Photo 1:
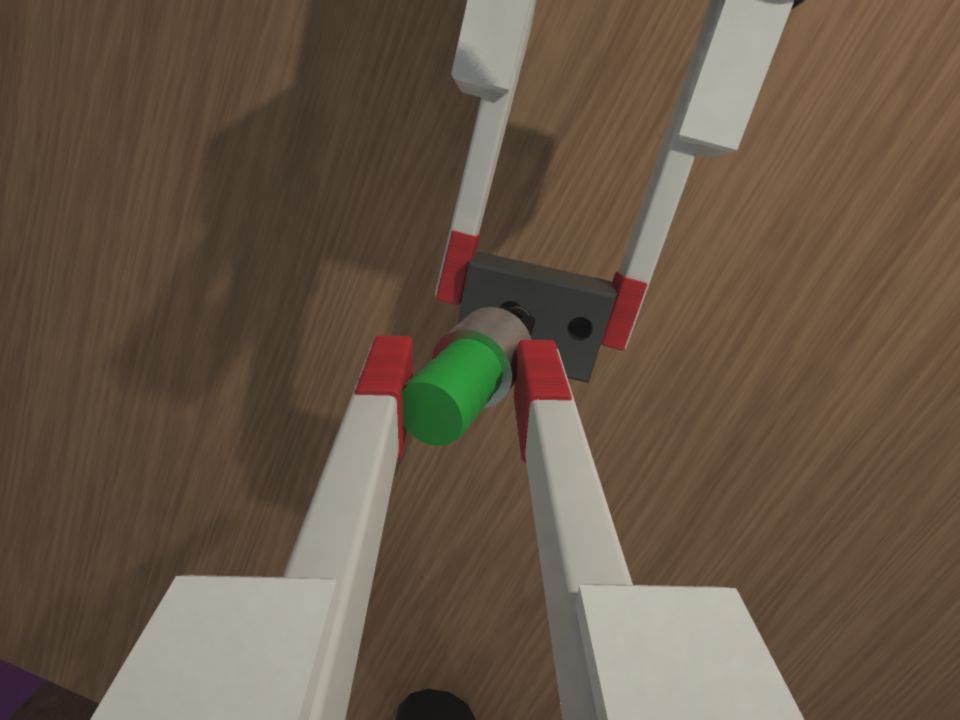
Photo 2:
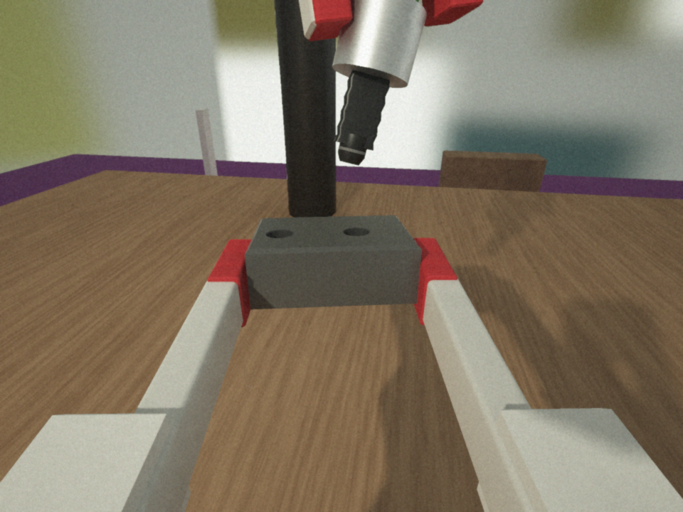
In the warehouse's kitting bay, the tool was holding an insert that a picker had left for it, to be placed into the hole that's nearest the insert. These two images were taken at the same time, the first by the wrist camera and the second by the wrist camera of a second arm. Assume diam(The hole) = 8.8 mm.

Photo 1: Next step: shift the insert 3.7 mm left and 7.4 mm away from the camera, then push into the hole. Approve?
Not yet. Tilt the insert's rear end 14.6° right and 4.4° towards the camera, pivoting on its tip. Then make that move, and guide it straight in.
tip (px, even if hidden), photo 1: [521, 315]
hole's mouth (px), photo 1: [510, 313]
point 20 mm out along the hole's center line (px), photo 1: [506, 331]
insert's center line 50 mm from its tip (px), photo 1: [459, 382]
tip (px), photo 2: [349, 163]
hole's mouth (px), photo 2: [356, 231]
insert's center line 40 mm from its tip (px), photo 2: [384, 17]
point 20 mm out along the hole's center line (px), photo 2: [356, 173]
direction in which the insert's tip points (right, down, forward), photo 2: [-0.23, 0.94, 0.26]
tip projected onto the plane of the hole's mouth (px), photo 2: [348, 239]
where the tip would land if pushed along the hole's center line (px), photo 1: [523, 295]
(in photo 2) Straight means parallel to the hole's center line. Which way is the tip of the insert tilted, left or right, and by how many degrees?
Left, 13.6 degrees
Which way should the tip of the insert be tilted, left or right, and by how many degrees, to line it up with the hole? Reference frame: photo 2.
Right, 13.6 degrees
